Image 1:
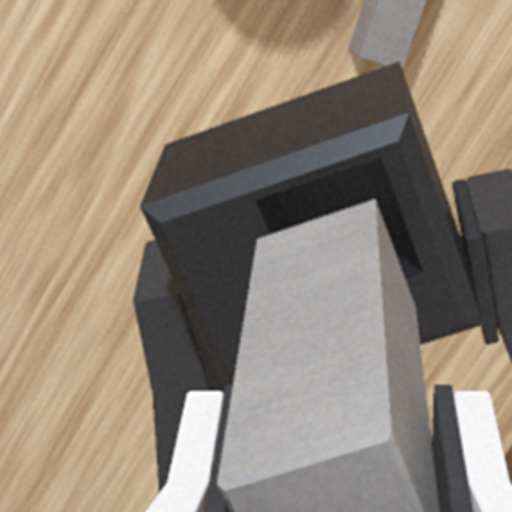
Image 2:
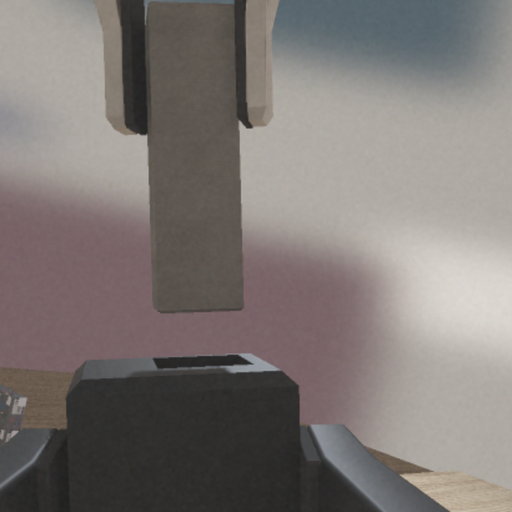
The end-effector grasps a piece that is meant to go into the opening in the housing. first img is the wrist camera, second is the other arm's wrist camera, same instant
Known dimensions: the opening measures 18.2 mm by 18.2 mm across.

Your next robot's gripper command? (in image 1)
It's lined up and straight, so push it straight in.
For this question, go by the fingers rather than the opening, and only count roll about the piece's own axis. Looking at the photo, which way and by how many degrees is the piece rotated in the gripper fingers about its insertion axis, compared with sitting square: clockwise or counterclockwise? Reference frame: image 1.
counterclockwise, 20°
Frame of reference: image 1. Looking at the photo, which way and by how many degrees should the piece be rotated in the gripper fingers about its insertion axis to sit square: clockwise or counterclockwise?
clockwise, 20°
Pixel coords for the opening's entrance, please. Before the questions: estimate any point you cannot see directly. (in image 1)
x=340, y=237
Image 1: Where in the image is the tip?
x=337, y=271
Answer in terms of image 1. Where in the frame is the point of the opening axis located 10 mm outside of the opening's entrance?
x=340, y=266
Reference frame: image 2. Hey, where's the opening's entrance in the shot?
x=200, y=361
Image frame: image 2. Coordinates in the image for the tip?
x=196, y=310
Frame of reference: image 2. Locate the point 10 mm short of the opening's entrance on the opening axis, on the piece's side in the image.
x=199, y=310
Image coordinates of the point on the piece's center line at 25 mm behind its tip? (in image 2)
x=192, y=182
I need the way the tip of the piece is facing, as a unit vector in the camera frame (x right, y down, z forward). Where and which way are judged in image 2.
[0.03, 1.00, 0.05]
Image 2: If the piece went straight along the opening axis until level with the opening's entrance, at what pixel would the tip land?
x=197, y=361
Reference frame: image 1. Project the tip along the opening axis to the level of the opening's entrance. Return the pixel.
x=337, y=241
